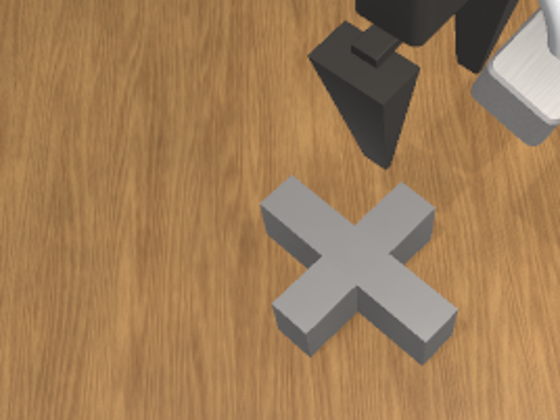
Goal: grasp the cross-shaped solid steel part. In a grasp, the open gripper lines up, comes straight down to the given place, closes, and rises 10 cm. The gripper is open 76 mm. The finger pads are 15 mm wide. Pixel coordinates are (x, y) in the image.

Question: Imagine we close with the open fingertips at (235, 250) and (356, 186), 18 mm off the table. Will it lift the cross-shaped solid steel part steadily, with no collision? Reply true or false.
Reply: false
